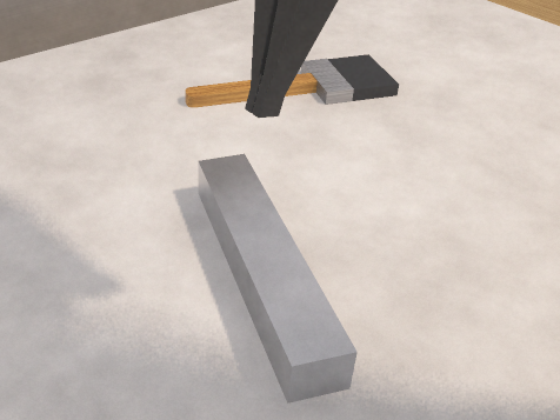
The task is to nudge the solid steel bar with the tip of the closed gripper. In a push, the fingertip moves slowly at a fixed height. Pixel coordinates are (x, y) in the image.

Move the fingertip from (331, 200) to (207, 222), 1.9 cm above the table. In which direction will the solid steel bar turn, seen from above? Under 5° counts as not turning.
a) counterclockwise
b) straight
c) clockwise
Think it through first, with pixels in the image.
In the image, it goes mostly left.
The center of mass is at (262, 257).
The push's line passes above the center of mass.
Pushing left, above the center of mass, turns it counterclockwise.
Answer: a
